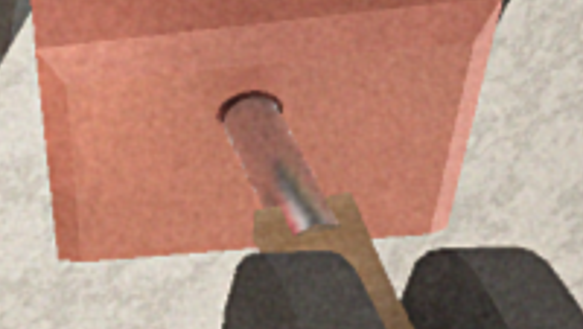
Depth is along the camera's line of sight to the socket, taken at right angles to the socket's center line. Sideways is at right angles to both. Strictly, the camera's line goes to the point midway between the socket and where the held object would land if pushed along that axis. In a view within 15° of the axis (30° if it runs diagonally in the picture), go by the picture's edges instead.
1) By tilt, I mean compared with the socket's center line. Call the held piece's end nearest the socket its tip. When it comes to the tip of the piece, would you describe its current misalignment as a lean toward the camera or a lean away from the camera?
Away
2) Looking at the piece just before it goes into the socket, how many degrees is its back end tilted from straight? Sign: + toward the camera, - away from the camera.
+7°
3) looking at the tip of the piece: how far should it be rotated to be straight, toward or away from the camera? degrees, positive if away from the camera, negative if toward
-7°
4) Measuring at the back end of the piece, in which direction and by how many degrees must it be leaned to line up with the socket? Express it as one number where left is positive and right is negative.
+10°
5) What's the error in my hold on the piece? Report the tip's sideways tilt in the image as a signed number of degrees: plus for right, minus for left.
-10°
